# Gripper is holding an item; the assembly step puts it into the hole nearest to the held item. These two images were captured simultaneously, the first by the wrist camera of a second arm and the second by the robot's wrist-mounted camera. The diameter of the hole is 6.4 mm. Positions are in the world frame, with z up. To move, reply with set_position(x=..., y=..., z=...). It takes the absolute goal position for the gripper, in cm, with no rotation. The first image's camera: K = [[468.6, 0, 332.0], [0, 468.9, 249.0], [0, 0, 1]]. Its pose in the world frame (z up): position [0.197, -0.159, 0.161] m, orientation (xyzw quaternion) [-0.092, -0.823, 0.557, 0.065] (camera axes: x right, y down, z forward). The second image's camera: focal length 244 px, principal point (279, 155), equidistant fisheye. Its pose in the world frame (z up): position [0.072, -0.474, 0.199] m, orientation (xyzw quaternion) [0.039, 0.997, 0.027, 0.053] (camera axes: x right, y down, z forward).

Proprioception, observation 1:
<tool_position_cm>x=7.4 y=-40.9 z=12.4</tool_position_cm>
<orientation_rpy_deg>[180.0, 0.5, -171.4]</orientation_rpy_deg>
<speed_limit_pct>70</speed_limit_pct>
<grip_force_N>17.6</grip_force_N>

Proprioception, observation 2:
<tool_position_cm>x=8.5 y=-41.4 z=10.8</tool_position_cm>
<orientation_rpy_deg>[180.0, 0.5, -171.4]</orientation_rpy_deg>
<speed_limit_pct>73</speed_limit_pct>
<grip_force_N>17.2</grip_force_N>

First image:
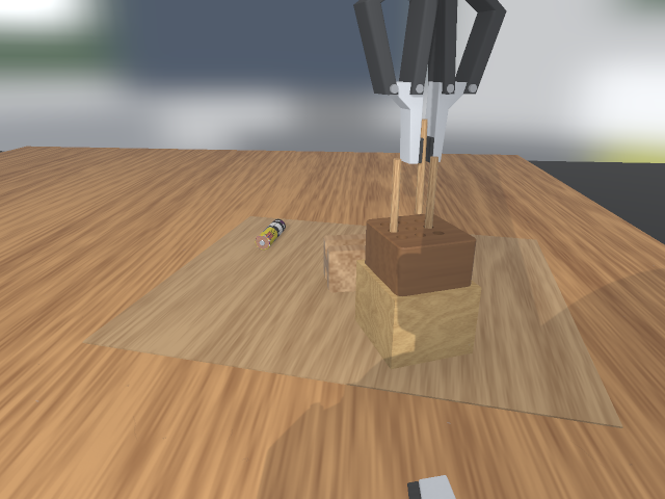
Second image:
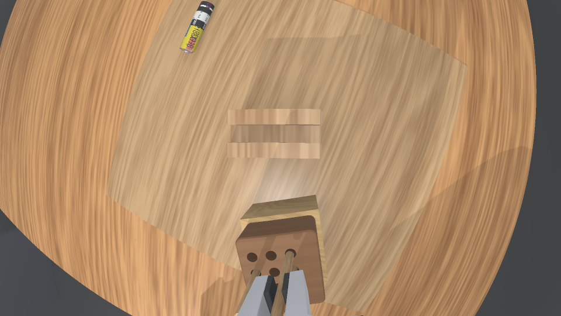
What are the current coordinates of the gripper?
x=8.5 y=-41.4 z=10.8
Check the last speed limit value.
73%
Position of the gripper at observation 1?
x=7.4 y=-40.9 z=12.4
